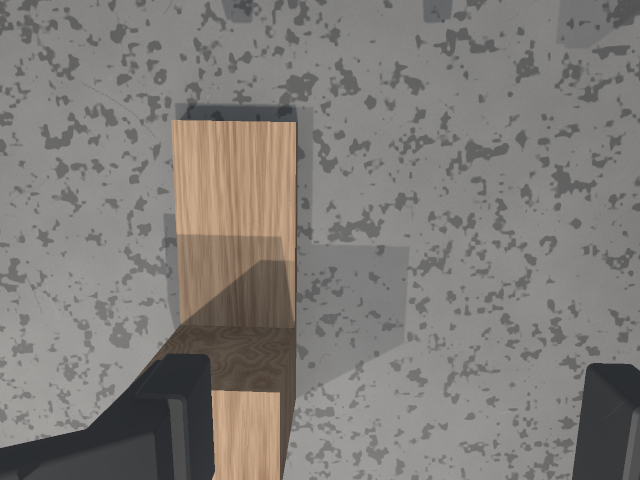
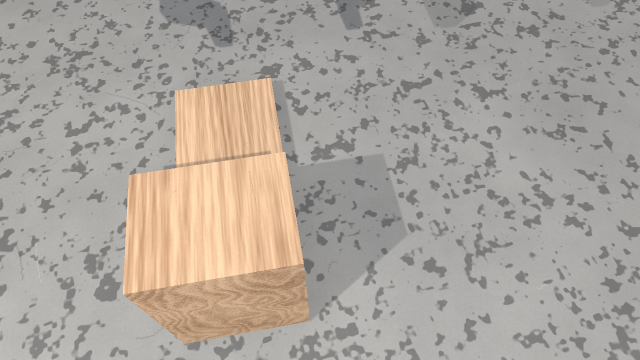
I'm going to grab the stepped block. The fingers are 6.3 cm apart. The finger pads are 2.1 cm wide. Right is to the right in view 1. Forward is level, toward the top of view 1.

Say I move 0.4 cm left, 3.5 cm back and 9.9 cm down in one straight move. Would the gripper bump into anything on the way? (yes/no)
yes

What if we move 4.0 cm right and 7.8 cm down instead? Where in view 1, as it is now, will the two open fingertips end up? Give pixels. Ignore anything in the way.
(393, 285) and (590, 289)

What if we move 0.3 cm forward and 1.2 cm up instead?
(192, 440) and (618, 453)
